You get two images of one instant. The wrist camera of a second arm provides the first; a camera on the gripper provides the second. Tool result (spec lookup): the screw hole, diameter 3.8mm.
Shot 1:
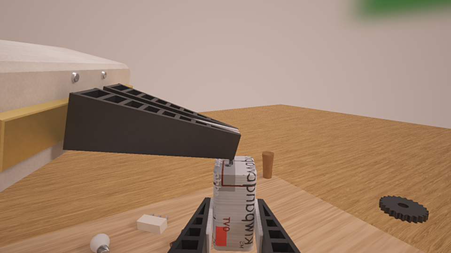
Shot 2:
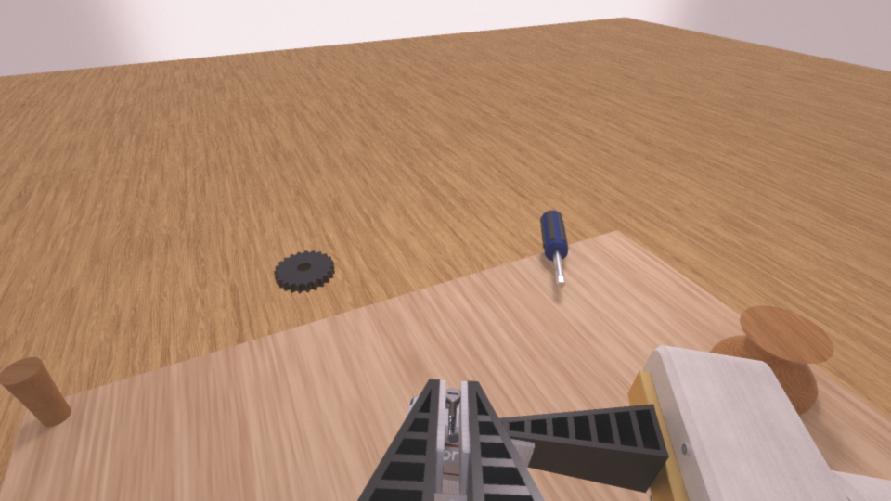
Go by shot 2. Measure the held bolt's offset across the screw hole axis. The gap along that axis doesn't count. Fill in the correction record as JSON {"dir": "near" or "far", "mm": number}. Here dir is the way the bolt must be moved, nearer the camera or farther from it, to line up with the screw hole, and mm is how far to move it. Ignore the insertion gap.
{"dir": "near", "mm": 2}

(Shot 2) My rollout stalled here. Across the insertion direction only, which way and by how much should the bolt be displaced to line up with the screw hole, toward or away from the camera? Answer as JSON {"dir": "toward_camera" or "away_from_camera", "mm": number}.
{"dir": "toward_camera", "mm": 2}

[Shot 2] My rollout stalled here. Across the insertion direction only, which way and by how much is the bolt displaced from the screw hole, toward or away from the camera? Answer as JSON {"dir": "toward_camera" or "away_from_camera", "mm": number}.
{"dir": "away_from_camera", "mm": 2}

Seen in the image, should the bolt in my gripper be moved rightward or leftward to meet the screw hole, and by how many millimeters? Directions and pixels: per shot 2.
Rightward, 1 mm
